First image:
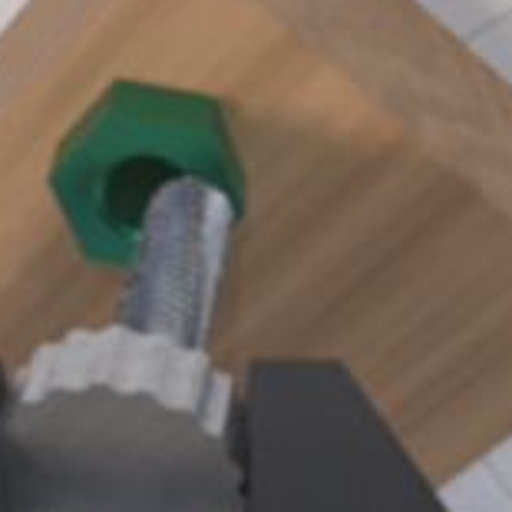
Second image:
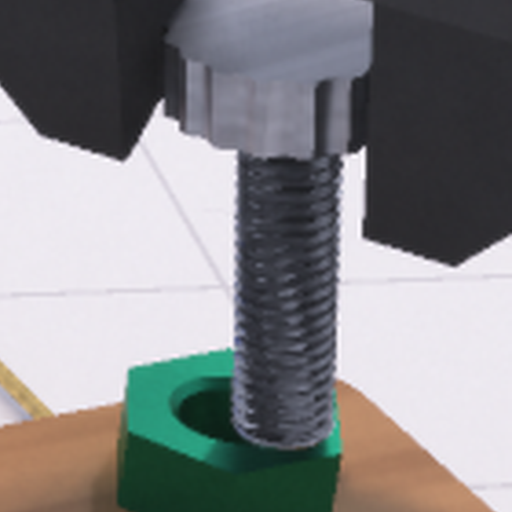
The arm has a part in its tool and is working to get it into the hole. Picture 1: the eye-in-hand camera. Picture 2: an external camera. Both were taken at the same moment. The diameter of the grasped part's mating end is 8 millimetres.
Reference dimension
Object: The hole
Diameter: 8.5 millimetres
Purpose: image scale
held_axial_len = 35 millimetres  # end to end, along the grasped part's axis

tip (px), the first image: (191, 212)
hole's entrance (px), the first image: (146, 198)
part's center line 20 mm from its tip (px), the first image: (153, 348)
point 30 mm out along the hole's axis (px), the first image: (112, 404)
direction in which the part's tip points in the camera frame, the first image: [0.14, -0.59, 0.79]
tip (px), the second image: (282, 425)
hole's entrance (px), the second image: (232, 409)
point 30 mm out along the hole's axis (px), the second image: (284, 75)
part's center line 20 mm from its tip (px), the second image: (288, 204)
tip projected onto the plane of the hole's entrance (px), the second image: (281, 431)
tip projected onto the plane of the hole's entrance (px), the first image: (192, 209)
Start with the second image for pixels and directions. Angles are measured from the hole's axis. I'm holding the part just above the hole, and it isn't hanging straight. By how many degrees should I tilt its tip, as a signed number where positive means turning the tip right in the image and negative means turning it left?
-6°
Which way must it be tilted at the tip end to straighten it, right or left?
left
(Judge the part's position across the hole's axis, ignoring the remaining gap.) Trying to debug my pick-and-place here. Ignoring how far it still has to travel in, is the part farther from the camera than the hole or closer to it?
Closer
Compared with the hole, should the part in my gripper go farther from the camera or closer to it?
It should go farther from the camera.
